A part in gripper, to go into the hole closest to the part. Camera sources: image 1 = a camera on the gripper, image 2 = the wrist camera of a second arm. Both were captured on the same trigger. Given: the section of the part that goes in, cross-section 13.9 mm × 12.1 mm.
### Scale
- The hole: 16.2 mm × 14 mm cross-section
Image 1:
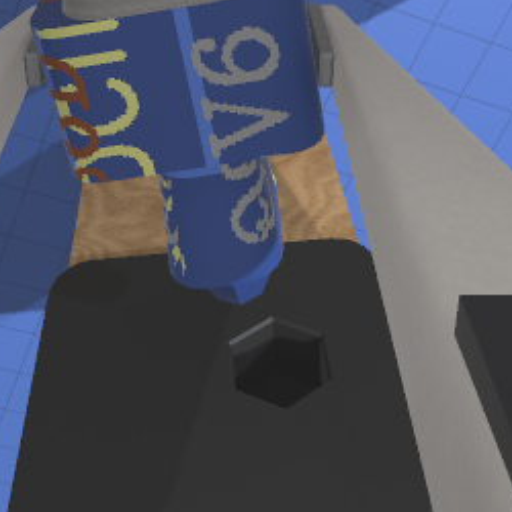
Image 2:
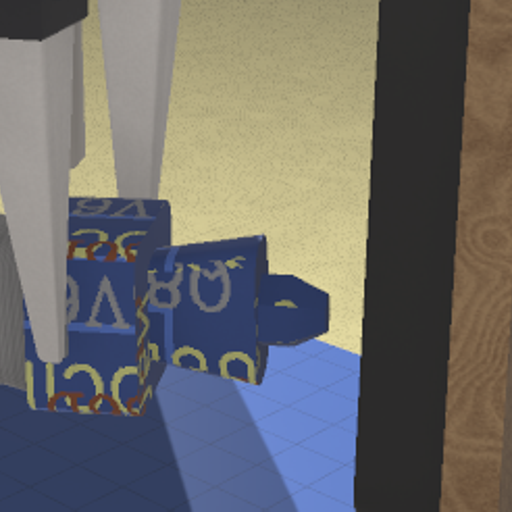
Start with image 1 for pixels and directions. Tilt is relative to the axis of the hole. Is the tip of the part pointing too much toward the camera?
Yes
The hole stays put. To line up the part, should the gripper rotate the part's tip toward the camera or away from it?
Rotate the tip 3° away from the camera.
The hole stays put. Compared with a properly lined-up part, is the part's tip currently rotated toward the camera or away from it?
The tip is rotated 3° toward the camera.
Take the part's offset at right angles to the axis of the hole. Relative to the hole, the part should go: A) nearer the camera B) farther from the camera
A
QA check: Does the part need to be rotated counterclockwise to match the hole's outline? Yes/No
Yes
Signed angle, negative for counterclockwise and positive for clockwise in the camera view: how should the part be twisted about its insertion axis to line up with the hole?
-3°
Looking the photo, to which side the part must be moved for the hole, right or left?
Right
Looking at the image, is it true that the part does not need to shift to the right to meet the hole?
No
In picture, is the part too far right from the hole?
No
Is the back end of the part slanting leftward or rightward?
It slants leftward.
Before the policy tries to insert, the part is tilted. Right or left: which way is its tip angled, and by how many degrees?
Right, 6 degrees
